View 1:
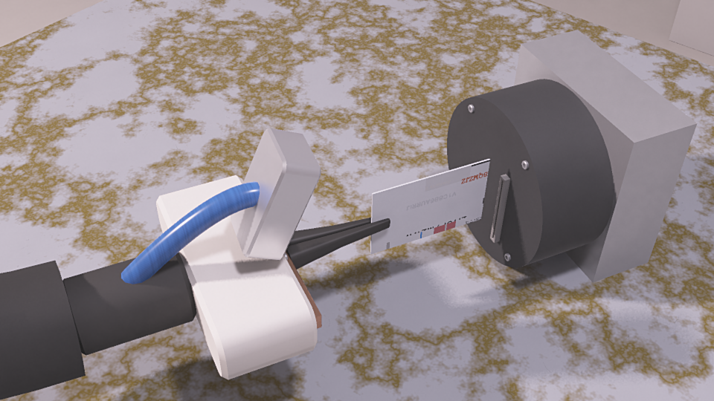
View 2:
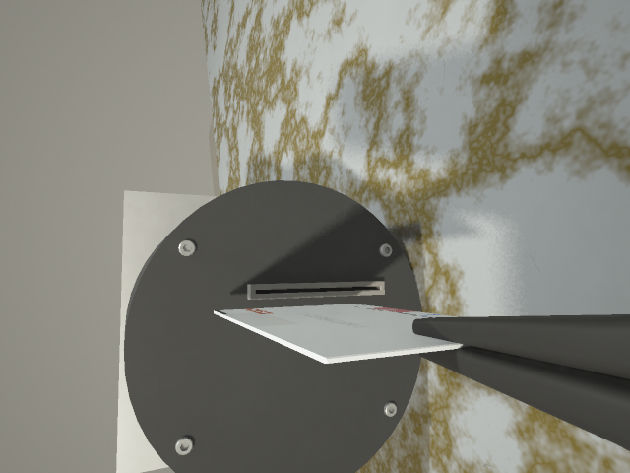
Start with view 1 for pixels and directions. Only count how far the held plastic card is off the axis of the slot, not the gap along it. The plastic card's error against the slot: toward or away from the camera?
Toward
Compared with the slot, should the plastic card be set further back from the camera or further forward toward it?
Further back
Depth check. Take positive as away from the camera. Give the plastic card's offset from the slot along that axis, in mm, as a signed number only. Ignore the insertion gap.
-8.9
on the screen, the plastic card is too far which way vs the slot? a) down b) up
b
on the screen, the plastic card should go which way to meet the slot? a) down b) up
a
